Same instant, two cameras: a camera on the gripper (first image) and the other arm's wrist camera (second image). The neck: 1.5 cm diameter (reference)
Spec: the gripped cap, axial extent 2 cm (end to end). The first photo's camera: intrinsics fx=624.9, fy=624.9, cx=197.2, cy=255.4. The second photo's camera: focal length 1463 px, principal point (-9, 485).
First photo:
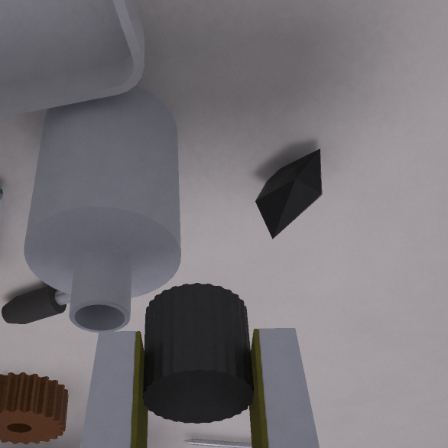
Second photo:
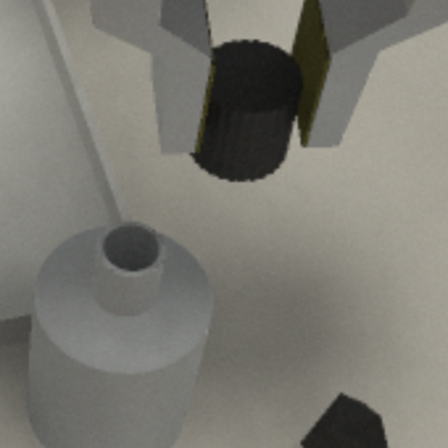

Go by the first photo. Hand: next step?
Swing the gripped cap's rear end 4° farther from the camera, pivoting on its leading end. Move the gripped cap 22 mm left and 20 mm farther from the camera. Then push it straight on.
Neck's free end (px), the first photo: (99, 318)
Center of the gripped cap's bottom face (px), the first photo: (196, 314)
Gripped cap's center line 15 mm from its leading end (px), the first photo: (198, 376)
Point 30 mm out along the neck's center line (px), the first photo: (92, 436)
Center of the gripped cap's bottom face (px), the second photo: (237, 145)
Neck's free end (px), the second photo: (131, 247)
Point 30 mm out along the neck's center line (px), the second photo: (146, 155)
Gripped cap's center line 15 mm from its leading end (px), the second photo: (247, 93)
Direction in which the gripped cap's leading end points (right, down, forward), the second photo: [0.00, 0.52, 0.85]
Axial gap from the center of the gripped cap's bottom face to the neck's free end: 11 mm
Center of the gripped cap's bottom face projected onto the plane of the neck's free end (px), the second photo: (228, 178)
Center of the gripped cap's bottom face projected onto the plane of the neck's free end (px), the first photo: (194, 271)
